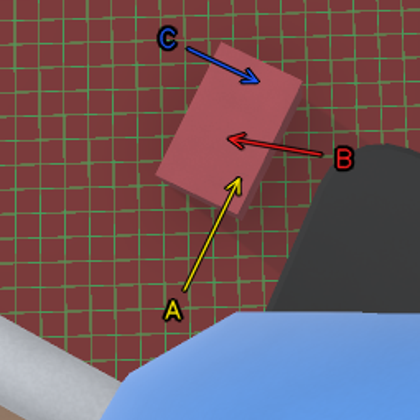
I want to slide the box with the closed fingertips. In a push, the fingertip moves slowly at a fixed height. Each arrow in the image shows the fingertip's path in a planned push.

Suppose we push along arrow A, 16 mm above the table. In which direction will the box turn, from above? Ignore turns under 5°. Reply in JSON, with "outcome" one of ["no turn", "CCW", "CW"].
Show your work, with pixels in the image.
The push goes from (184, 290) to (238, 179).
In the image, it goes mostly up.
The center of mass is at (231, 134).
The push's line passes right of the center of mass.
Pushing up, right of the center of mass, turns it counterclockwise.
Answer: {"outcome": "CCW"}
